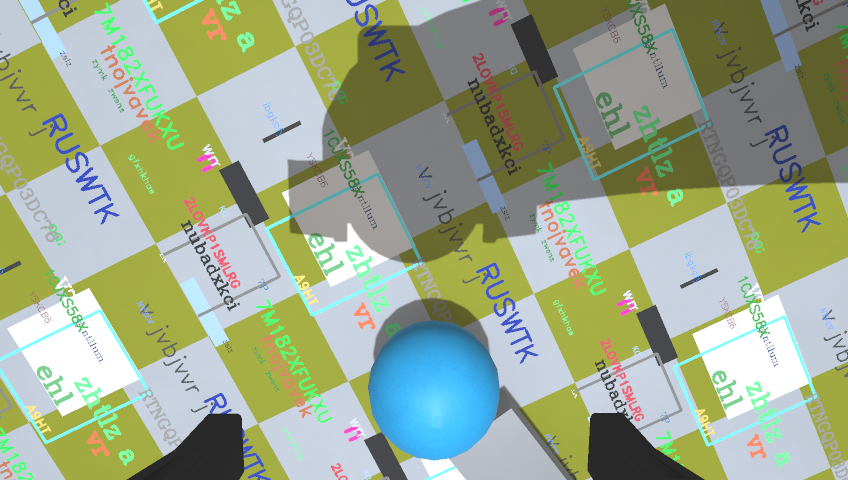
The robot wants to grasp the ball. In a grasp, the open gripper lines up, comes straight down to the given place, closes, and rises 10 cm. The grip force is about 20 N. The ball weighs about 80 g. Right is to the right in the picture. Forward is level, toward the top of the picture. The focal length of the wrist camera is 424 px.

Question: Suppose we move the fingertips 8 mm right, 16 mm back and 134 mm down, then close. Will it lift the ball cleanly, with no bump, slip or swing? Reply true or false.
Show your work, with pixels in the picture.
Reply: Open fingertips: (369, 315) and (496, 315)
Their height above the table: 21 mm
Way in: clear.
The fingers overlap it by 25 mm from their tips.
They only catch its edge, so the first finger pushes it aside.
Answer: false

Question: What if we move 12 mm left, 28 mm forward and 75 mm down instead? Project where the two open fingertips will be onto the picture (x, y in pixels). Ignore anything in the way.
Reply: (292, 242) and (474, 243)

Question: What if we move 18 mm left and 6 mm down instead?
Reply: (165, 426) and (487, 425)

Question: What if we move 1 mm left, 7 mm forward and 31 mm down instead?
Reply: (288, 343) and (538, 343)

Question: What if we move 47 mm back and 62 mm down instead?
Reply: (324, 462) and (510, 462)

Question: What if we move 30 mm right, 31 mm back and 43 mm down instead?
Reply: (411, 452) and (627, 452)

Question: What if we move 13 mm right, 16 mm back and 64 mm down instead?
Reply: (362, 373) and (549, 373)
